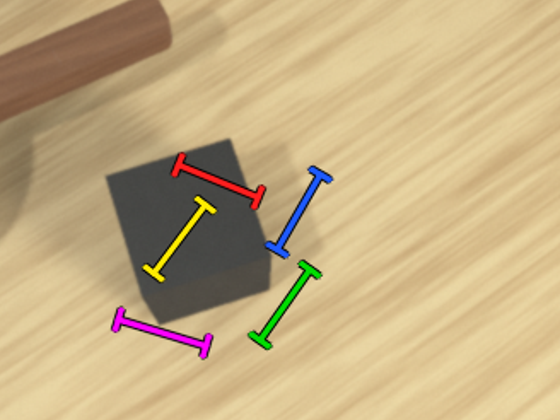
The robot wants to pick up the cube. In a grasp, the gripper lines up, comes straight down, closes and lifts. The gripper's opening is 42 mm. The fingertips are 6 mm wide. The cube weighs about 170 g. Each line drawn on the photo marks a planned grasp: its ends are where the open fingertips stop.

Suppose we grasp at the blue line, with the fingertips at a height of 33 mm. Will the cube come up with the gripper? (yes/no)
no
